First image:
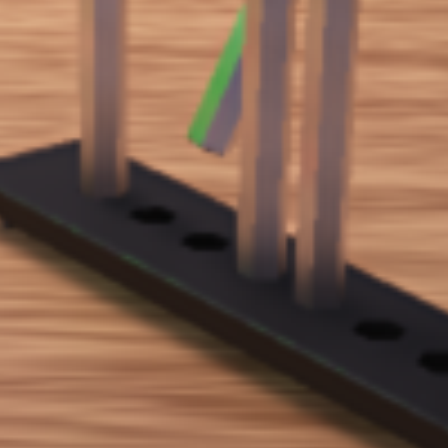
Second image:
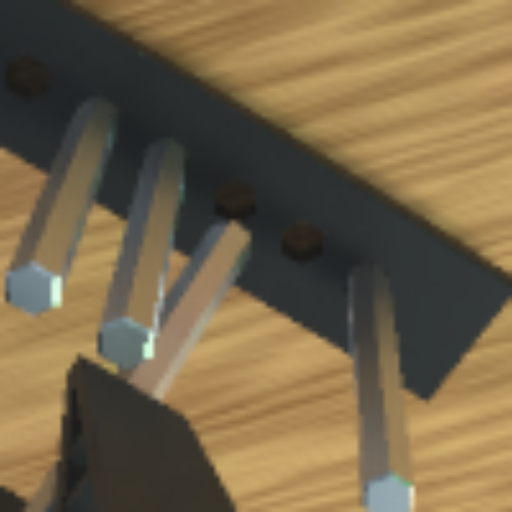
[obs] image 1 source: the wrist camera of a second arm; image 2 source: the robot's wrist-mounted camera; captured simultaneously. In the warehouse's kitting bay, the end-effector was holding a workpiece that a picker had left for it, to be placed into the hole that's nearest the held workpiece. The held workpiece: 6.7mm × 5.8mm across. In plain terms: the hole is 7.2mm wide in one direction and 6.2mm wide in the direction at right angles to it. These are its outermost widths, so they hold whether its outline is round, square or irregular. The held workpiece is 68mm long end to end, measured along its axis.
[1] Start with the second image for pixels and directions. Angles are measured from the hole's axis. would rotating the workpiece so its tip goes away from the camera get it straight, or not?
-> yes
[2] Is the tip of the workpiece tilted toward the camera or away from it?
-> toward
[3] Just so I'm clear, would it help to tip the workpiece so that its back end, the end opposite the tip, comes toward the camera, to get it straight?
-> Yes
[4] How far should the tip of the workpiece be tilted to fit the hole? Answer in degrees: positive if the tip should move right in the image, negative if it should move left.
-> -17°
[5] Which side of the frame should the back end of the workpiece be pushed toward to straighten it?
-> Right
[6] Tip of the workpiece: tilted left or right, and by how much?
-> Right by 17°
